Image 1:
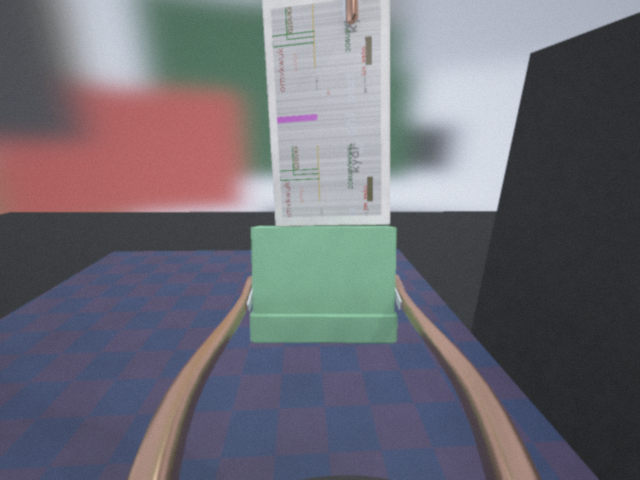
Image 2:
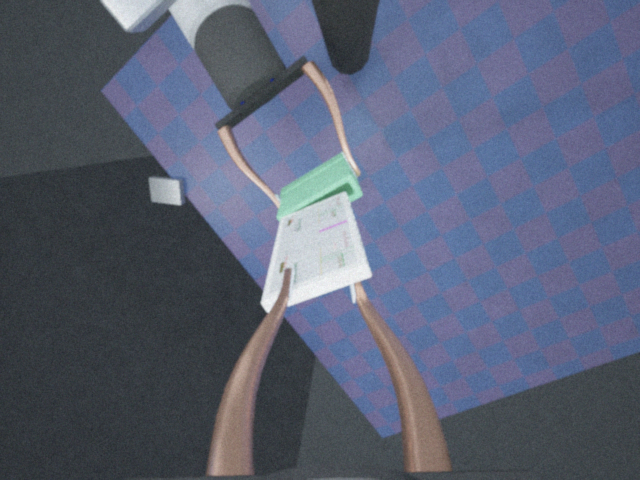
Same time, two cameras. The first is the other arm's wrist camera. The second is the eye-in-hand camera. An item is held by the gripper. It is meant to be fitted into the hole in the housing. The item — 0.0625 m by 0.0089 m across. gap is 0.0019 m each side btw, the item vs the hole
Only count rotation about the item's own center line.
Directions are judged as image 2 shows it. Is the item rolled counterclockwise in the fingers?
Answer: yes
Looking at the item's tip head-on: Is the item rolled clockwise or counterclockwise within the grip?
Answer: clockwise
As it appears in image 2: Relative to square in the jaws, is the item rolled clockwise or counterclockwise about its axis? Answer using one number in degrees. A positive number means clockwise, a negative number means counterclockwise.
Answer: -24
